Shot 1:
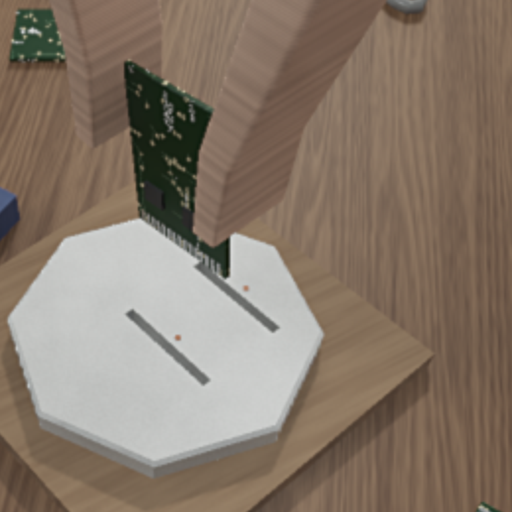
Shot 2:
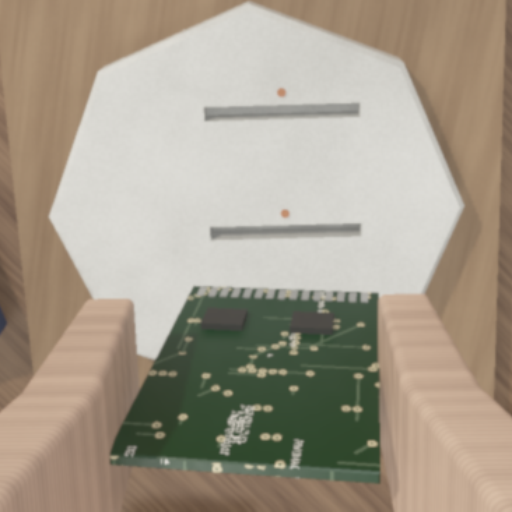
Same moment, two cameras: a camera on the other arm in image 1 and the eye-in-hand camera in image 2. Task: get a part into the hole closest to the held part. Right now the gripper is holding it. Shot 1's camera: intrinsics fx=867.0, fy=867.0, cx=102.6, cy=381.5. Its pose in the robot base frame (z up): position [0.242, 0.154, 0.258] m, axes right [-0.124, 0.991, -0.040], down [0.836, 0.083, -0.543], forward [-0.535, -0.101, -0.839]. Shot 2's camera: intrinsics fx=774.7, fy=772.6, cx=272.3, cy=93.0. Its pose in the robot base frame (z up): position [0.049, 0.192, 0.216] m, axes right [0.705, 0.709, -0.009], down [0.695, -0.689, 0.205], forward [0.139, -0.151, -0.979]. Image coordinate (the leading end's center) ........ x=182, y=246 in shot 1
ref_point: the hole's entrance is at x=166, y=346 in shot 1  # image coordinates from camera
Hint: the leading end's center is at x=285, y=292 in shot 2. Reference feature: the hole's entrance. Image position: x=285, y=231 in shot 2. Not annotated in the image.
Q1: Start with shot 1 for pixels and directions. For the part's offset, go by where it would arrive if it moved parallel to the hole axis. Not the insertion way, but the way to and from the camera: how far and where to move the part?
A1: 3.4 mm closer to the camera
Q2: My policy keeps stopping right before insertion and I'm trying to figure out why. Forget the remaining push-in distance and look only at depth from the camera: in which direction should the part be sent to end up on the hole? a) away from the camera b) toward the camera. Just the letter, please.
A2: b
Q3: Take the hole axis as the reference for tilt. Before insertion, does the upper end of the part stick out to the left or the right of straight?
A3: left
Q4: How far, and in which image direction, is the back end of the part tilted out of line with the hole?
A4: 5° to the left
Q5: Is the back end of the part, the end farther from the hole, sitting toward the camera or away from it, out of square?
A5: Away from it
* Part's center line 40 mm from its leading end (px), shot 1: x=175, y=110
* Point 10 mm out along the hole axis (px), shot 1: x=167, y=325
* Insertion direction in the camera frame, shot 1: [0.04, 0.54, 0.84]
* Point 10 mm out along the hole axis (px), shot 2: x=285, y=249
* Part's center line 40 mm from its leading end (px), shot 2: x=248, y=438
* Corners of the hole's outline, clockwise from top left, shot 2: x=209, y=227, x=361, y=223, x=361, y=236, x=210, y=240
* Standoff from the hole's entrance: 39.2 mm
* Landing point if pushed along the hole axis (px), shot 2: x=283, y=212
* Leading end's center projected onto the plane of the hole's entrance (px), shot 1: x=177, y=337
